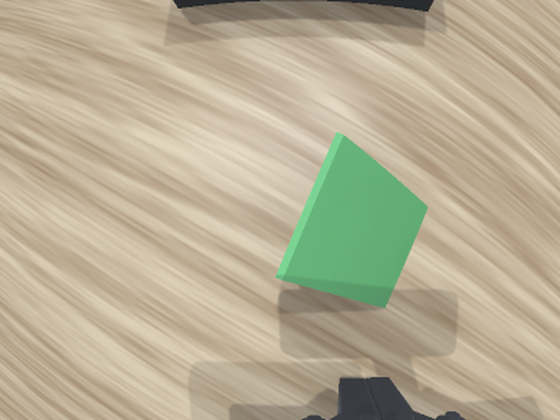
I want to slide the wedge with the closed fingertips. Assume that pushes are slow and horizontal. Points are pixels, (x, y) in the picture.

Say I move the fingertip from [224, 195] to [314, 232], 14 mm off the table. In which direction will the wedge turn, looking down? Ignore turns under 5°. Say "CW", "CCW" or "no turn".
CCW
